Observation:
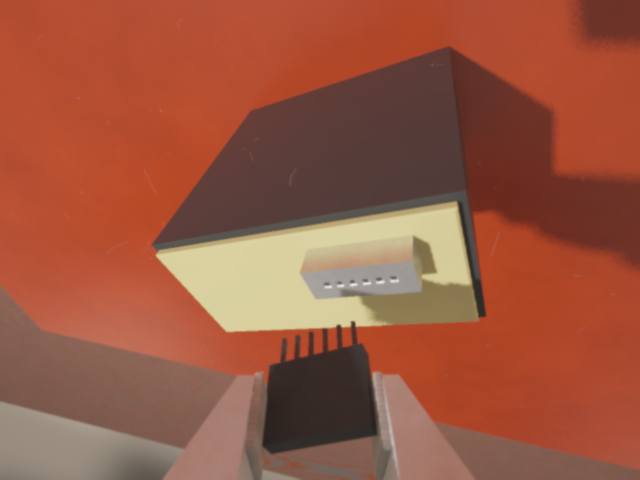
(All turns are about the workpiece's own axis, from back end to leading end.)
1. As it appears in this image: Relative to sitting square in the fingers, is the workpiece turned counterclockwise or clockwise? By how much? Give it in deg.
counterclockwise, 22°

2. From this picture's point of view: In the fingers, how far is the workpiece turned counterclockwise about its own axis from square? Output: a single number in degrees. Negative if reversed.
22

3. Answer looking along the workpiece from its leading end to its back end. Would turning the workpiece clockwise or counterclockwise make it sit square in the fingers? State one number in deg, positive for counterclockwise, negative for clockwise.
22

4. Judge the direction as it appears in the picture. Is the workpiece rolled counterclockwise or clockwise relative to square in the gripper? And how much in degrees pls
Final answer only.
counterclockwise, 22°
